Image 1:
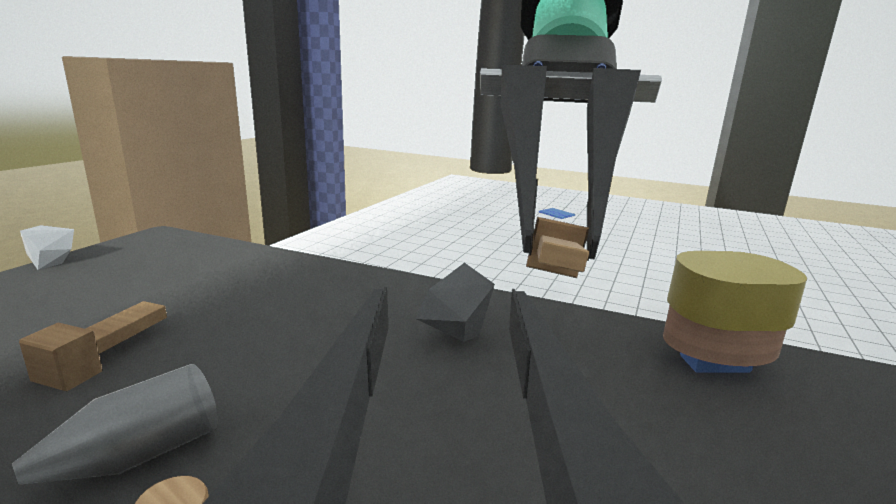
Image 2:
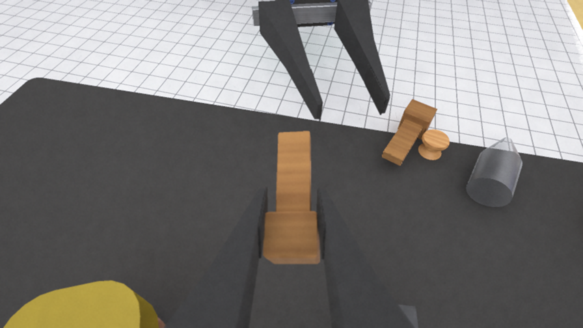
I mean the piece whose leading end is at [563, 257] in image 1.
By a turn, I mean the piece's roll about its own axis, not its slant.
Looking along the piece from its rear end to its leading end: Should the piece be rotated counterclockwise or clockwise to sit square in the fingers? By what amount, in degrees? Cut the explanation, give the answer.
clockwise, 7.3°
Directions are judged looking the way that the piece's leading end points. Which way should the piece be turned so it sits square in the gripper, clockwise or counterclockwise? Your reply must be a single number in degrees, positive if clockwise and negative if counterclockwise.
7.3
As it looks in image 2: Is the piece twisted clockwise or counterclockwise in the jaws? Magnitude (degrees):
counterclockwise, 7.3°
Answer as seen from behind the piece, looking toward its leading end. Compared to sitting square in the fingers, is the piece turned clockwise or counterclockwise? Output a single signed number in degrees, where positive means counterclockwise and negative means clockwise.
7.3
